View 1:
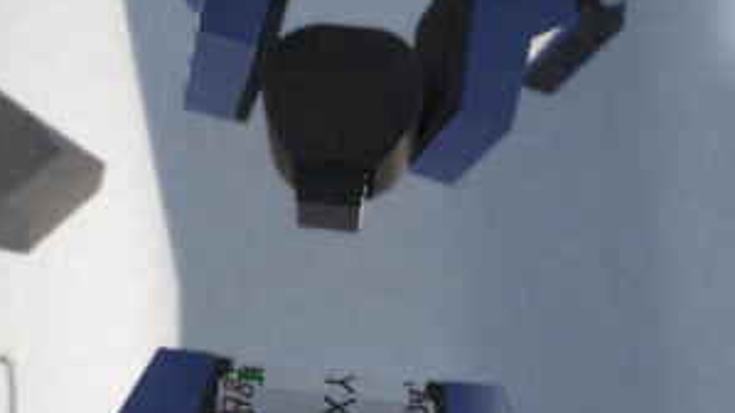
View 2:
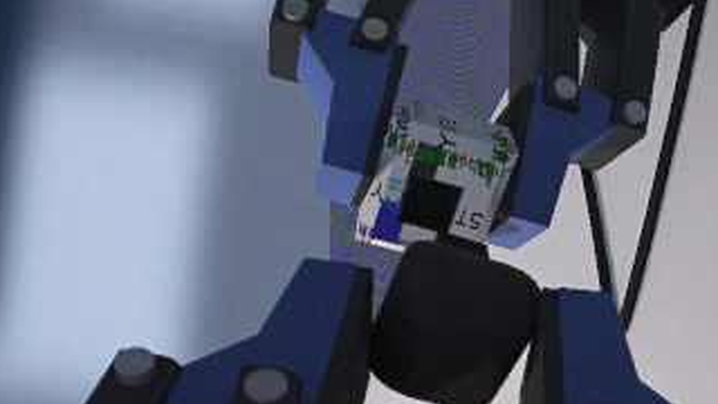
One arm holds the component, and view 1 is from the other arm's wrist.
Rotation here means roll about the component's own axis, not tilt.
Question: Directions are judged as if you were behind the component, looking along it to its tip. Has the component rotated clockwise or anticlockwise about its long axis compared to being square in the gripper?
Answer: Clockwise
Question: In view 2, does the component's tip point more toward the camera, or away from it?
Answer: Away
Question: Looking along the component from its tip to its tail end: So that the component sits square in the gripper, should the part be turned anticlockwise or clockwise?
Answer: Clockwise
